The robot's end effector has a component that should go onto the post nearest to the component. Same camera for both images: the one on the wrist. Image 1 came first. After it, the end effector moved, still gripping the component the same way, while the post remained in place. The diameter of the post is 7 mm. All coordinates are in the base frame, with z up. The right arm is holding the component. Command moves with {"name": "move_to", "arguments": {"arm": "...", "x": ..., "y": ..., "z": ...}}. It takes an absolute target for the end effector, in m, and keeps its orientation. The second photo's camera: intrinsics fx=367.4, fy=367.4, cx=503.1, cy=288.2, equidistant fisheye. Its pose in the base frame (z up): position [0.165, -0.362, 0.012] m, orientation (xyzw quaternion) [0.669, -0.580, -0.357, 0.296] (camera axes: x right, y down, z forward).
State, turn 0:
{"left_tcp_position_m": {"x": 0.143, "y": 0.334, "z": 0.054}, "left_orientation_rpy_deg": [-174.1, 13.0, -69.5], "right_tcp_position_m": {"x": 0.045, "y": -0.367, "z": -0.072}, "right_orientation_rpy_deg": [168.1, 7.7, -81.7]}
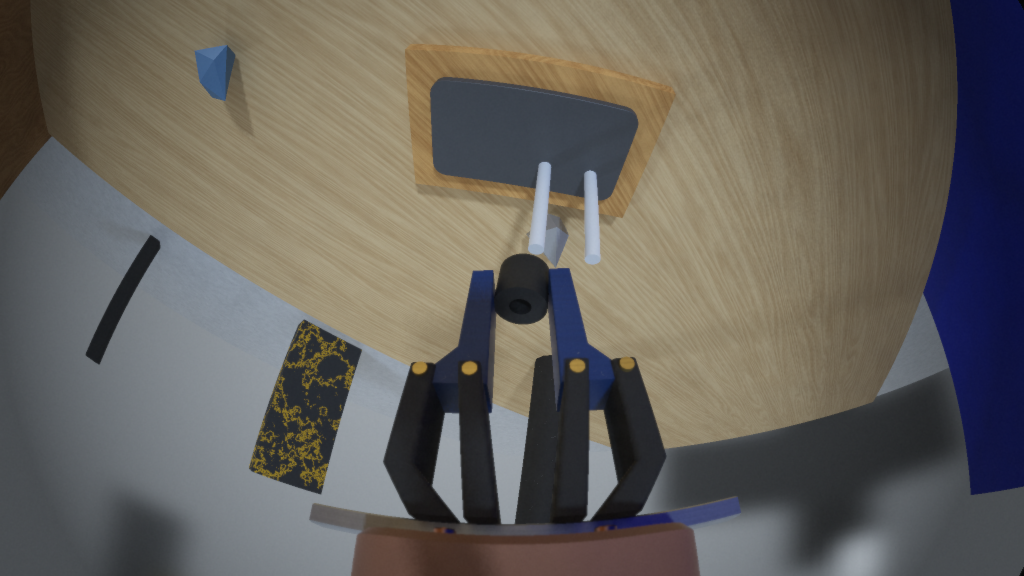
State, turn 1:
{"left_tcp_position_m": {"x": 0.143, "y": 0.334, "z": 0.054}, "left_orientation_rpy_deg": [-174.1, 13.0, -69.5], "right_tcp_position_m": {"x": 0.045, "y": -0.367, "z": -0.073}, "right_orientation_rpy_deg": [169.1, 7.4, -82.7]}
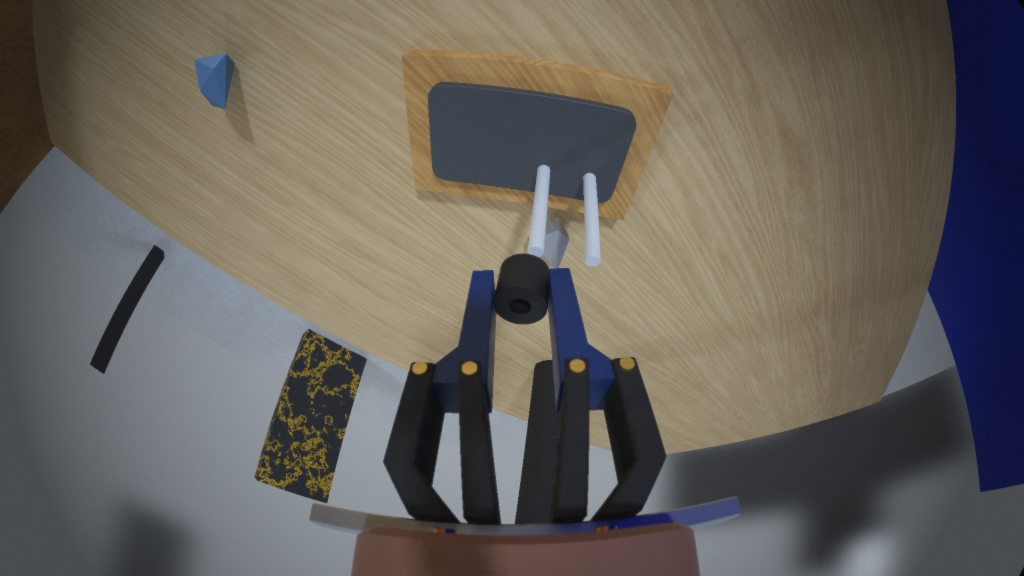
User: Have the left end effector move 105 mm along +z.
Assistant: {"name": "move_to", "arguments": {"arm": "left", "x": 0.143, "y": 0.334, "z": 0.159}}
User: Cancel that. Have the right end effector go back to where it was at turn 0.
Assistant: {"name": "move_to", "arguments": {"arm": "right", "x": 0.045, "y": -0.367, "z": -0.072}}
